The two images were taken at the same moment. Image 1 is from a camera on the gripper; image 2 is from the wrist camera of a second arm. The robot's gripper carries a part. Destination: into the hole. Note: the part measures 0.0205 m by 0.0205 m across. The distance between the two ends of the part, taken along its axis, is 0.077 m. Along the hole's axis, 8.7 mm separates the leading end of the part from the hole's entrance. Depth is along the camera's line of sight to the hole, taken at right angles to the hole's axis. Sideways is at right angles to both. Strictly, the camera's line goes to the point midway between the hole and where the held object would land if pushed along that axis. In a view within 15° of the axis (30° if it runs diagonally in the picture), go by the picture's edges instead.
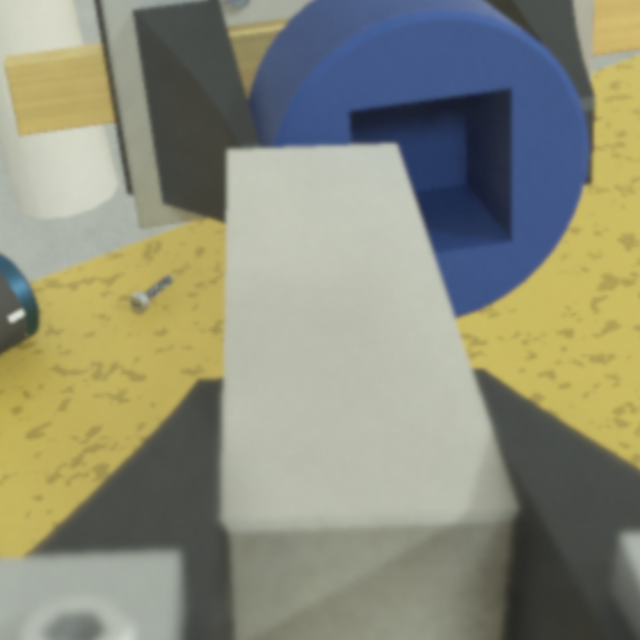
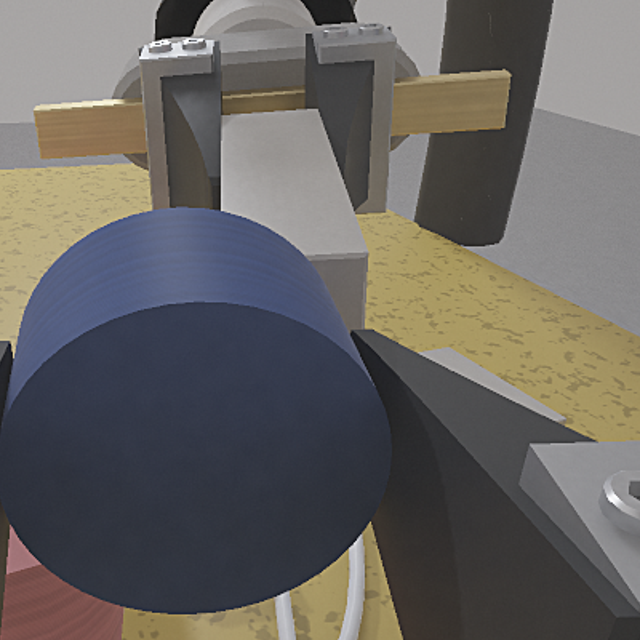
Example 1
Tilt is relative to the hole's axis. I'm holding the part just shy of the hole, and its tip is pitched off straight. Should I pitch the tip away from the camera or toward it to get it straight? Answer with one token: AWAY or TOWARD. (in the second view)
AWAY

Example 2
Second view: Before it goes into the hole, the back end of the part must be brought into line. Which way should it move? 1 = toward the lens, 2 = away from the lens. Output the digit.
1

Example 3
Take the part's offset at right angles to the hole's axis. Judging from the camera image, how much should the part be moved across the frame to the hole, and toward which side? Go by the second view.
17 mm toward the left

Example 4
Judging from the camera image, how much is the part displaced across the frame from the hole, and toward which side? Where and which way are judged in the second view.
17 mm toward the right

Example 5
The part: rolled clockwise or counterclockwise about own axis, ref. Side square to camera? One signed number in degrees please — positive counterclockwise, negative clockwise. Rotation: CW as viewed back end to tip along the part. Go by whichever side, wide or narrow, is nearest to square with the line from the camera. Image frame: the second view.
7.4

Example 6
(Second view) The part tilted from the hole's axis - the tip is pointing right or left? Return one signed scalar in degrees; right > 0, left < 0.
-6.1

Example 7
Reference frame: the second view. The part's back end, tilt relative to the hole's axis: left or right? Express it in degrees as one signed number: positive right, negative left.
6.1

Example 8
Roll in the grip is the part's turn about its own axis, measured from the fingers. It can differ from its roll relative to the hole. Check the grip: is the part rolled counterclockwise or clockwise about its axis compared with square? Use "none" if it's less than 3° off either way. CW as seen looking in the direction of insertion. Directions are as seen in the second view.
none

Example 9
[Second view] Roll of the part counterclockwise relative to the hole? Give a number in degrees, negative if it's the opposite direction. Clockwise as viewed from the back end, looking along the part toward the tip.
-4.0
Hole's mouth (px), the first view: (433, 178)
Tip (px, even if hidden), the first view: (312, 223)
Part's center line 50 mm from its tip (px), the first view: (341, 435)
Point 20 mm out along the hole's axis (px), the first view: (474, 235)
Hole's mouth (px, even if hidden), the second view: (175, 354)
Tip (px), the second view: (293, 321)
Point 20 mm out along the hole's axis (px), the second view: (167, 289)
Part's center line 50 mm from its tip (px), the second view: (275, 200)
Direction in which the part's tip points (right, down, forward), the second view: [-0.10, 0.52, -0.85]
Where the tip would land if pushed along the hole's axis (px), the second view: (305, 352)
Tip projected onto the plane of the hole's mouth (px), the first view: (302, 199)

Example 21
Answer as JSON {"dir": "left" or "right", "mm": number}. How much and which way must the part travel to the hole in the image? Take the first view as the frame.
{"dir": "right", "mm": 16}
